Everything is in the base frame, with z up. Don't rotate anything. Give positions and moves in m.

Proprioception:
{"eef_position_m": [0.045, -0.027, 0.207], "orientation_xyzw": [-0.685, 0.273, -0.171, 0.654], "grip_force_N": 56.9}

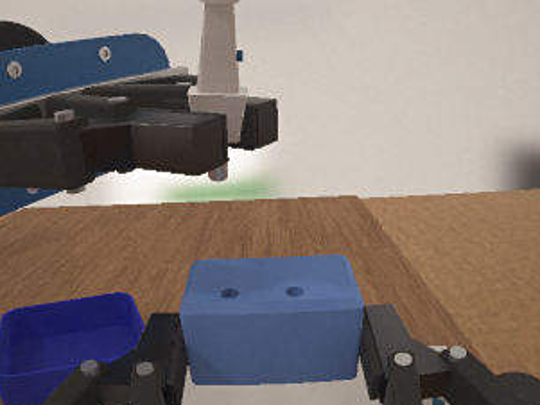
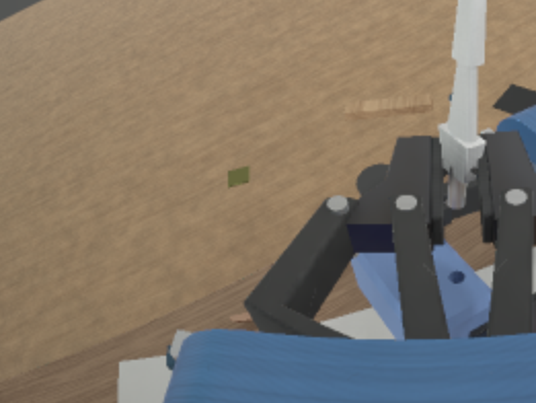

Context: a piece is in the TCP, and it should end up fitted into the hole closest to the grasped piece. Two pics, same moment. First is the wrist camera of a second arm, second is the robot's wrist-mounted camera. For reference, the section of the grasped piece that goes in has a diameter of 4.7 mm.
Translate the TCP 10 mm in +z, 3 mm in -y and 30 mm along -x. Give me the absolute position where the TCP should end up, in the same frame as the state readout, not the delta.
[0.015, -0.030, 0.217]
